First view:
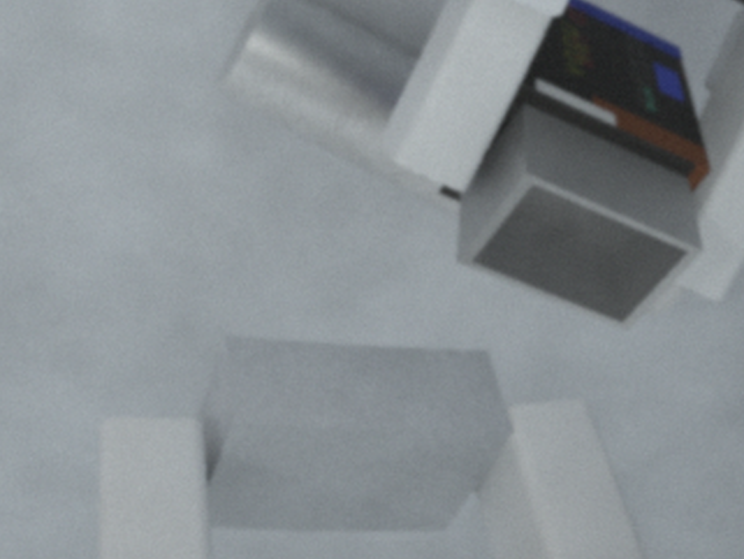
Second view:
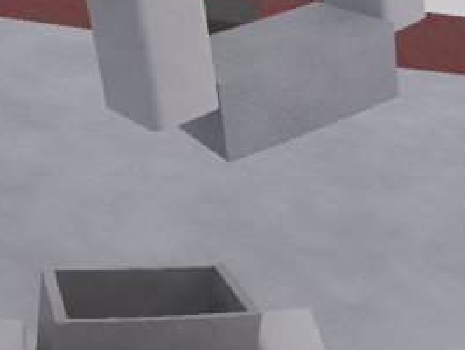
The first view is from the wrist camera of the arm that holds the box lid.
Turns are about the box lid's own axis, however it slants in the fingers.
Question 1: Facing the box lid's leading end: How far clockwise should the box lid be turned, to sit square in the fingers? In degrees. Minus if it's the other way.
8
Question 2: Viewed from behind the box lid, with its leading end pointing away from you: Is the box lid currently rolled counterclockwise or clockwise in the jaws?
Clockwise
